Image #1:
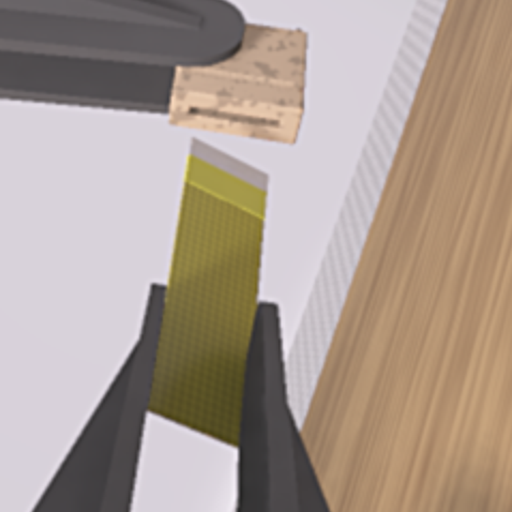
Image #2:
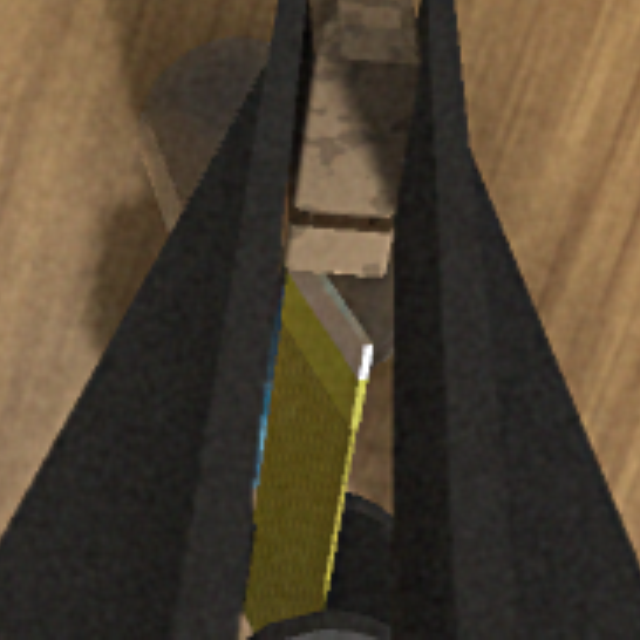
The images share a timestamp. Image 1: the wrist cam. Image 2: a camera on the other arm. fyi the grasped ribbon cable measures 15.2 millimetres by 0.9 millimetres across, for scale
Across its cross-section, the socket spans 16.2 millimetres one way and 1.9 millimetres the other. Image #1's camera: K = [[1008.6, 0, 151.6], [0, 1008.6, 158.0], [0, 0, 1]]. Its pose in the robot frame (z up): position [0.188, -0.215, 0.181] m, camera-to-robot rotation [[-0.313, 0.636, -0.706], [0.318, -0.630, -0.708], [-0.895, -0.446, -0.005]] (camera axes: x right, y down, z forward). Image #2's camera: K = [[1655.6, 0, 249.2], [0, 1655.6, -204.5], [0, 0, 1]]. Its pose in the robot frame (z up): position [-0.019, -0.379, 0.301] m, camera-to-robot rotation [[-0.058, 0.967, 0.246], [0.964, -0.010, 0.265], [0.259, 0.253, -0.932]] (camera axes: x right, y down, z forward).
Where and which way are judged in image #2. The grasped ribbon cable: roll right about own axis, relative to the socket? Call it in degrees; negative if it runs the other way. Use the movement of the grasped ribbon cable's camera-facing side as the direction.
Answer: 24
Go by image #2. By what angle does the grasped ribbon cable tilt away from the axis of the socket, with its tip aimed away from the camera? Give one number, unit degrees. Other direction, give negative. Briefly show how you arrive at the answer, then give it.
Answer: Tip at (331, 290)
30 mm back along its center line: (294, 518)
If it were straight, that would be at (294, 518)
The difference has a component of 0.0 px away from the camera
At about 7.89 px/mm, that's 0.0 / 7.89 = 0.0 mm
Its rear end leans asin(0.0 / 30) = 0° that way
So: 0
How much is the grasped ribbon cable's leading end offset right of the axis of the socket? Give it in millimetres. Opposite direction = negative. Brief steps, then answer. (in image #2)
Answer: Tip at (331, 290), socket at (327, 190)
Gap along the axis ≈ 11.5 mm
Pushed straight in, it lands at (347, 192)
Its miss has a component of 19.8 px right
Scale that way ≈ 10.97 px/mm
Offset = 19.8 / 10.97 = 1.8 mm
So: 1.8
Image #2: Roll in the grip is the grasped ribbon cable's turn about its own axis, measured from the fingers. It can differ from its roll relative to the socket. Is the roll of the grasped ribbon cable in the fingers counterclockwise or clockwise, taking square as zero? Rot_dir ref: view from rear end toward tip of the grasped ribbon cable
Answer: clockwise
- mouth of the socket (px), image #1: (234, 118)
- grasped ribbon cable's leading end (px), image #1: (229, 157)
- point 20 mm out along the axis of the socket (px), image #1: (224, 201)
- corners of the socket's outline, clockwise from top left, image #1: (190, 107), (281, 121), (279, 129), (188, 115)
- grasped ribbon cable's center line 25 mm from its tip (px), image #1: (215, 274)
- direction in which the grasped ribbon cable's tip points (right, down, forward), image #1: [0.14, -0.71, 0.69]
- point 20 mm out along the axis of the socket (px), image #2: (301, 356)
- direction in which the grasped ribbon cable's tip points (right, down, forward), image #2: [0.11, -0.90, -0.42]
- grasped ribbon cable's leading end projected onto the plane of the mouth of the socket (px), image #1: (235, 111)
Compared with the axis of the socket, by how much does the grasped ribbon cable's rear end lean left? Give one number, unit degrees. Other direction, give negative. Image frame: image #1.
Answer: 0
